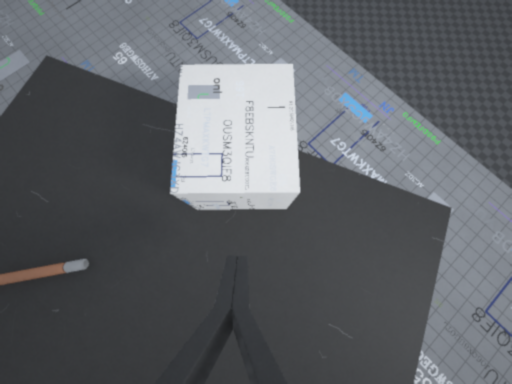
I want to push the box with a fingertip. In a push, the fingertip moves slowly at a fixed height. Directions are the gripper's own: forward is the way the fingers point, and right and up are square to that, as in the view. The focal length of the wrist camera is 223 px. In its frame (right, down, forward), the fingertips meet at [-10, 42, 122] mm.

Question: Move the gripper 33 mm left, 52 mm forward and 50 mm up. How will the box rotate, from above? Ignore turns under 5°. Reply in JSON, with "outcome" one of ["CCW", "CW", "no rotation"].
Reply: {"outcome": "CW"}

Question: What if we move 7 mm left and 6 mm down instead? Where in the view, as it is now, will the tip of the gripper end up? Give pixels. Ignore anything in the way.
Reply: [226, 275]

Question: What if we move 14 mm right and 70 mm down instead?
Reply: [260, 333]

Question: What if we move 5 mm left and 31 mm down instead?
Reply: [231, 300]

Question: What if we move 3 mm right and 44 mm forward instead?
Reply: [248, 217]
